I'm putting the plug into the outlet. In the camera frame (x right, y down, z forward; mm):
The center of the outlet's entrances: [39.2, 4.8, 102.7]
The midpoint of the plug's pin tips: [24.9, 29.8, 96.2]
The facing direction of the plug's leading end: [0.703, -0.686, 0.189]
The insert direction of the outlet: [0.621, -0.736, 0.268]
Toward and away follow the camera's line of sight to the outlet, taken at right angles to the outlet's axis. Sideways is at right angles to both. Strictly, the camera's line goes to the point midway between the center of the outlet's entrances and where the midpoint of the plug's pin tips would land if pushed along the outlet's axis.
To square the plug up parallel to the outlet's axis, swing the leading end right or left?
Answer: left
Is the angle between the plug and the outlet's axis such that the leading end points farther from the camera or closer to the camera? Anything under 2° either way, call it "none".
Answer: closer
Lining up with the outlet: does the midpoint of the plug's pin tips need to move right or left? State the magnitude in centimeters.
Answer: left, 0.44 cm
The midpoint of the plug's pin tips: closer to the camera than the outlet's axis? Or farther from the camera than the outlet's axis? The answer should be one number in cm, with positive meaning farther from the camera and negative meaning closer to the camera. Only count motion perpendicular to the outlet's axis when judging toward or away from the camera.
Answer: 0.30
